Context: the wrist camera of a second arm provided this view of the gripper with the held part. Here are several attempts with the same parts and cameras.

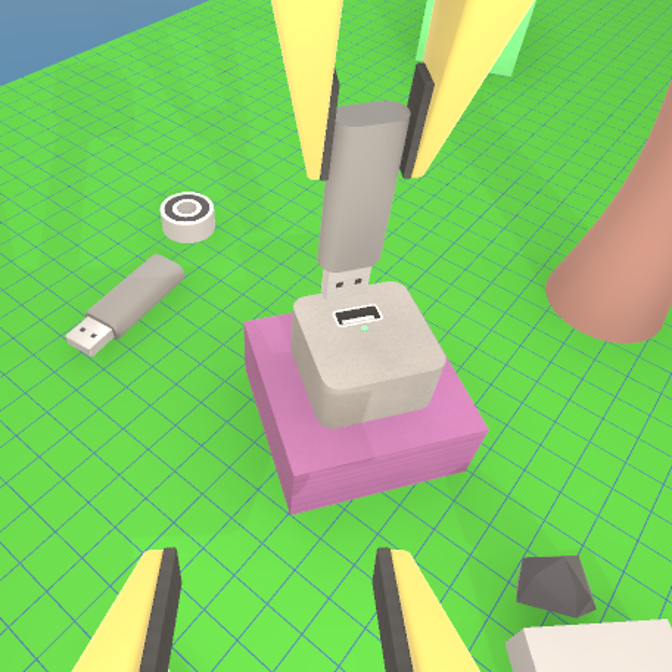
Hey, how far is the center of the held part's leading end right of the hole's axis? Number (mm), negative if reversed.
-5.0
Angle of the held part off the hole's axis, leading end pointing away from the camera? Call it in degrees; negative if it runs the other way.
0
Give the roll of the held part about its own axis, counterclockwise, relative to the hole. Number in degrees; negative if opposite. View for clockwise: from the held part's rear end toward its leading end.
1
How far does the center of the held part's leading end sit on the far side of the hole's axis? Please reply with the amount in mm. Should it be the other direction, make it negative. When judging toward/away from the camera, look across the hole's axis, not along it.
-2.2
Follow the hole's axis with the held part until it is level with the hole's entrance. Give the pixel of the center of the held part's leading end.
[339, 318]

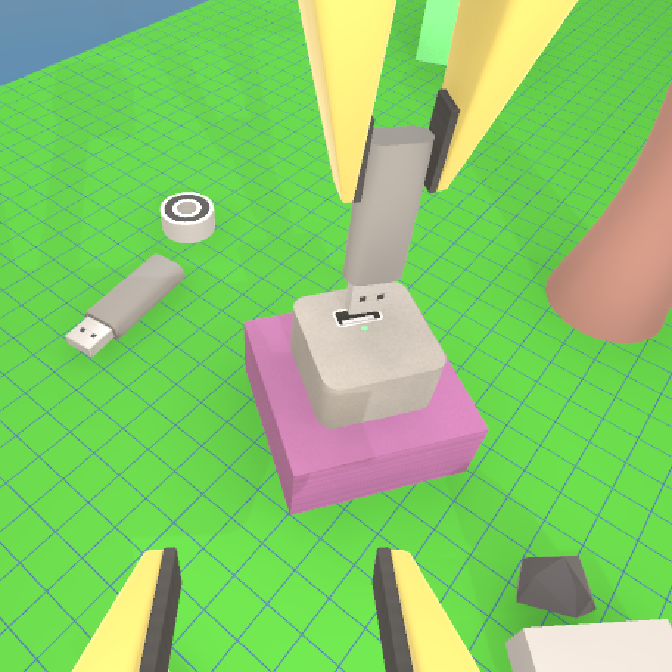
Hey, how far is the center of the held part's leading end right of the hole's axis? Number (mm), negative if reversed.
2.0
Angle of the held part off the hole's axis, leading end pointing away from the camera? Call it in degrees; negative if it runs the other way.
-5
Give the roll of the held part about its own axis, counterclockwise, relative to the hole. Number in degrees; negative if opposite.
-3
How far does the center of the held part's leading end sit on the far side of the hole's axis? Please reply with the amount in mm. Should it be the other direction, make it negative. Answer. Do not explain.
1.6
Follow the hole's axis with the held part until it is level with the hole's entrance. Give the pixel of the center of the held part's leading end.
[365, 313]

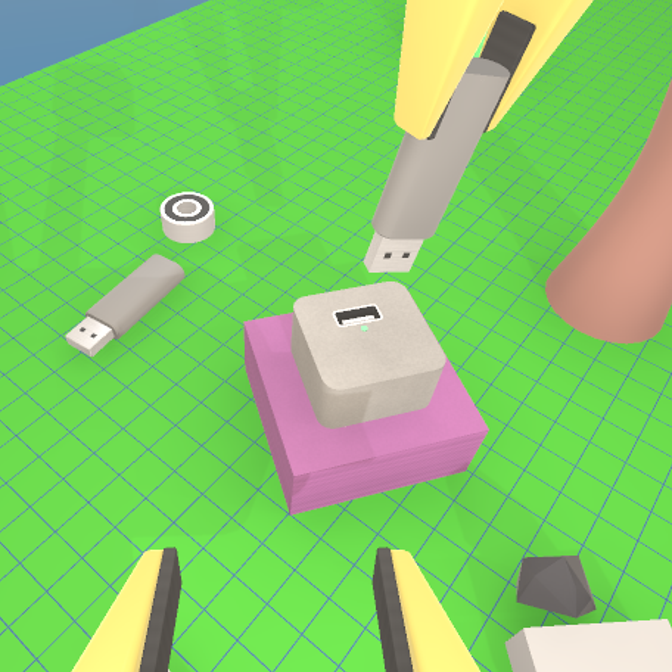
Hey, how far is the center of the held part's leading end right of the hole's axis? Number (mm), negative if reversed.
5.0
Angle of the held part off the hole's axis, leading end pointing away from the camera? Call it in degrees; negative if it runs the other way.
-6
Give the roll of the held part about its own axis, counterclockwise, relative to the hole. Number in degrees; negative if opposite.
0
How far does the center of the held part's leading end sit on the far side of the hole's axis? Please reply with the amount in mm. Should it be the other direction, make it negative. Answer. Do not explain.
-0.2
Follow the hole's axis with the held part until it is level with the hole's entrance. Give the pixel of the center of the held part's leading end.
[374, 319]

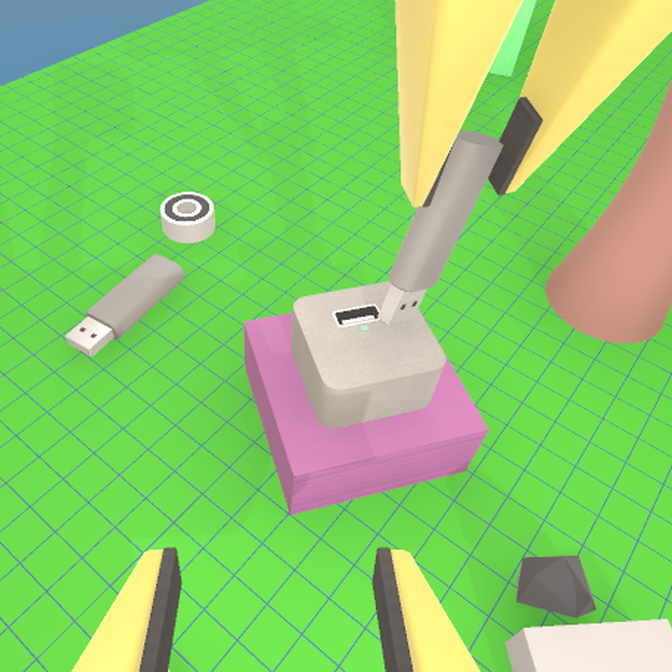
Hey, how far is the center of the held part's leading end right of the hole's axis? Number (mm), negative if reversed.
10.7
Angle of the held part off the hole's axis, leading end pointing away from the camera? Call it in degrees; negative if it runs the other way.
-17
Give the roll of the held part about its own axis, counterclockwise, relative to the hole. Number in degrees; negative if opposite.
23
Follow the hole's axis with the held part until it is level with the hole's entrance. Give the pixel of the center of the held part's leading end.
[394, 322]

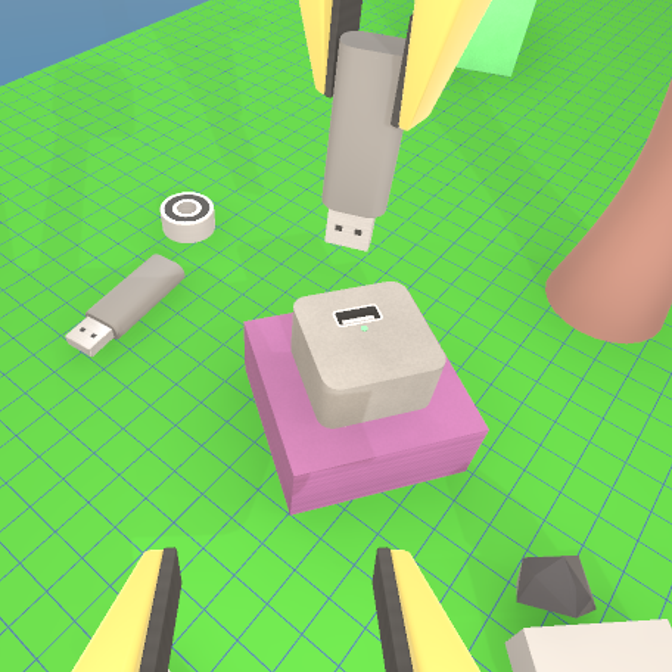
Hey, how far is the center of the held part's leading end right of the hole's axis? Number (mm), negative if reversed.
-6.2
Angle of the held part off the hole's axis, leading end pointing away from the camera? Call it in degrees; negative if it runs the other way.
-1
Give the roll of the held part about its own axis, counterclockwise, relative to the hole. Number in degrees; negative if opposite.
-33
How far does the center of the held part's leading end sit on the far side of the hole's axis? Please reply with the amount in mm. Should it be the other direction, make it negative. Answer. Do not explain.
7.6
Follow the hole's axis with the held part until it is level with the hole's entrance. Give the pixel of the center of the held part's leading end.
[339, 294]

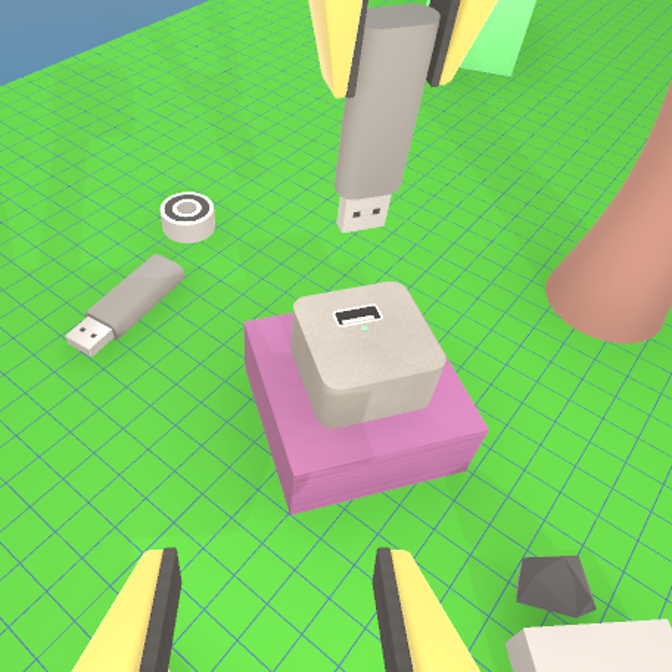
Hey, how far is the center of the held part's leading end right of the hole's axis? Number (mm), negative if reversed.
-3.7
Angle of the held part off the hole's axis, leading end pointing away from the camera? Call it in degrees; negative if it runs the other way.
3
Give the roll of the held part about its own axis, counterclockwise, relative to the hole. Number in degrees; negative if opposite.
0
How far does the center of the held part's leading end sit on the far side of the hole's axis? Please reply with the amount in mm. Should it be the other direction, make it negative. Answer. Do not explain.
7.2
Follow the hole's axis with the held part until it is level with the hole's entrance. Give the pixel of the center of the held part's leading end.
[348, 296]

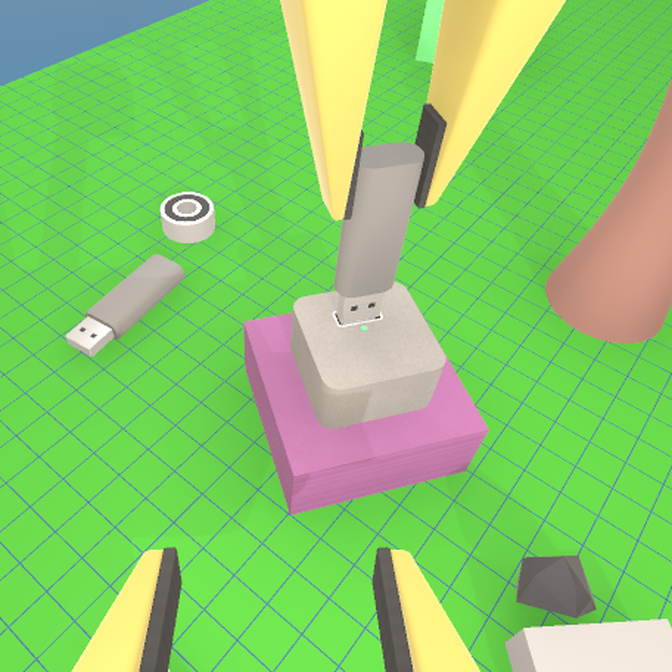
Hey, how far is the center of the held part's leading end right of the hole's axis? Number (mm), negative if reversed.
0.0
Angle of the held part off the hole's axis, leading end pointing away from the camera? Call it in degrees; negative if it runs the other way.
0
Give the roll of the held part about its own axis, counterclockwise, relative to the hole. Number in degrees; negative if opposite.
0
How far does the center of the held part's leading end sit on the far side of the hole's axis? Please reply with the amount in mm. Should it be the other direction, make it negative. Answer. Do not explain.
0.0
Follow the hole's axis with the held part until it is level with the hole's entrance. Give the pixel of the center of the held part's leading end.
[357, 315]

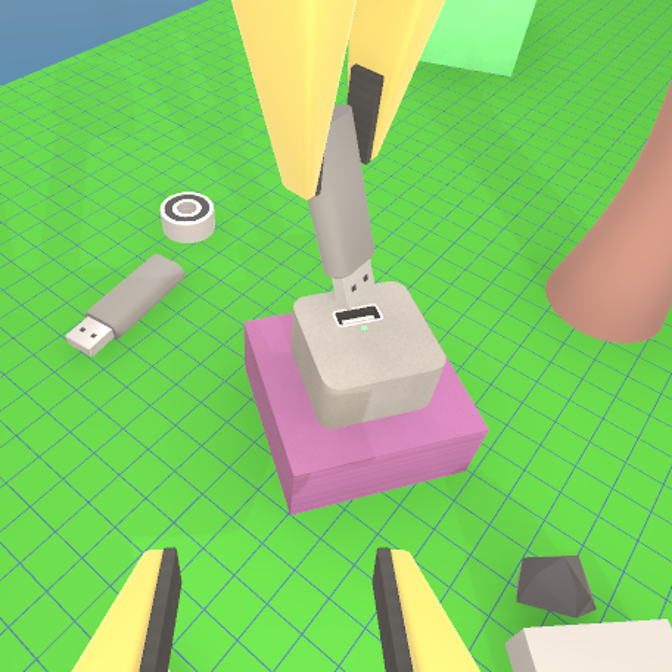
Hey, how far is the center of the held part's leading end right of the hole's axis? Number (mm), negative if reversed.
-1.2
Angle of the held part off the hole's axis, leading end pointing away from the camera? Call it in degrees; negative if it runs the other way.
-7
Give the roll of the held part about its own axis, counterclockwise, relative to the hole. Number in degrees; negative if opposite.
31
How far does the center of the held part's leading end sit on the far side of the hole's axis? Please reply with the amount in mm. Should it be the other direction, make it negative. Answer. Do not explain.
2.9
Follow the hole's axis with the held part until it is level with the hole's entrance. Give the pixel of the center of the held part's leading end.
[354, 307]
